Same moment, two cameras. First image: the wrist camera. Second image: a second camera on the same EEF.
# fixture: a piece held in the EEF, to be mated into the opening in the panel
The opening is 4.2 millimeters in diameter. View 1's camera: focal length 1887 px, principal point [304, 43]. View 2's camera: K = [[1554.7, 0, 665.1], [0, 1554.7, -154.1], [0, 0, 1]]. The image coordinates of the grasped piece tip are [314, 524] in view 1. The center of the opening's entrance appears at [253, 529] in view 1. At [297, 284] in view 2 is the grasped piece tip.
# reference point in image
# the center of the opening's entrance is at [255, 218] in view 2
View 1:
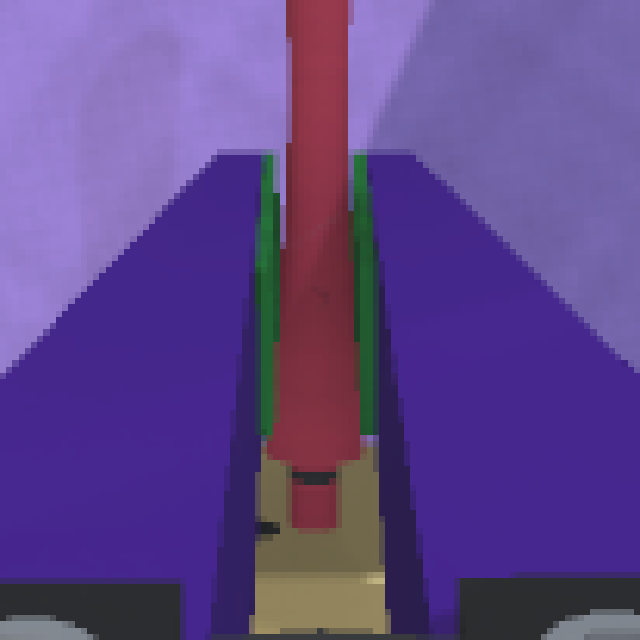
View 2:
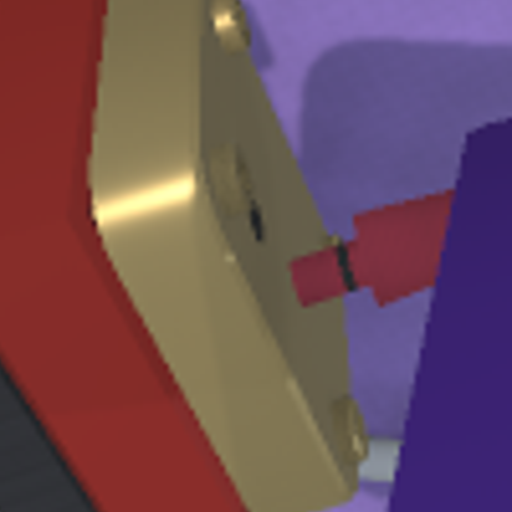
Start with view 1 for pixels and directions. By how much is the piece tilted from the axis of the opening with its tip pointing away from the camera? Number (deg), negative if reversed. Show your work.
If it were straight, the piece would be seen about 69° from end-on
It's seen about 71° from end-on
Its tail end leans 71 - 69 = 2° farther from the camera, so its tip points closer to the camera
Answer: -2

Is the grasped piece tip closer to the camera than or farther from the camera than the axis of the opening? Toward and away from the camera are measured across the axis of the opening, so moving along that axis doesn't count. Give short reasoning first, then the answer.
View 1: tip at [314, 524], opening at [253, 529]
View 2: tip at [297, 284], opening at [255, 218]
Let g be the gap along the axis, d the offset away from view 1's camera, and s the offset to the right in view 1
s ≈ 4.7 mm
In view 1 it looks 0.3 mm out along the axis: 0.93 g + 0.36 d - 0.01 s = 0.3
In view 2 it looks 5.9 mm across the axis (down is positive): -0.66 d + 0.75 s = 5.9
Solving: g = 1.8 mm, d = -3.6 mm
Answer: closer
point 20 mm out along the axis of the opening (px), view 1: [253, 281]
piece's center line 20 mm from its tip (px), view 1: [316, 268]
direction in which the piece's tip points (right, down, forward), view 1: [-0.01, 1.00, 0.08]
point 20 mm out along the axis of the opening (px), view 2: [499, 144]
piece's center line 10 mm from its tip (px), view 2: [419, 243]
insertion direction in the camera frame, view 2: [-0.96, 0.28, -0.10]
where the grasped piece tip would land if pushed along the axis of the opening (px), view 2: [275, 290]
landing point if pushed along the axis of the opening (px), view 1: [314, 545]
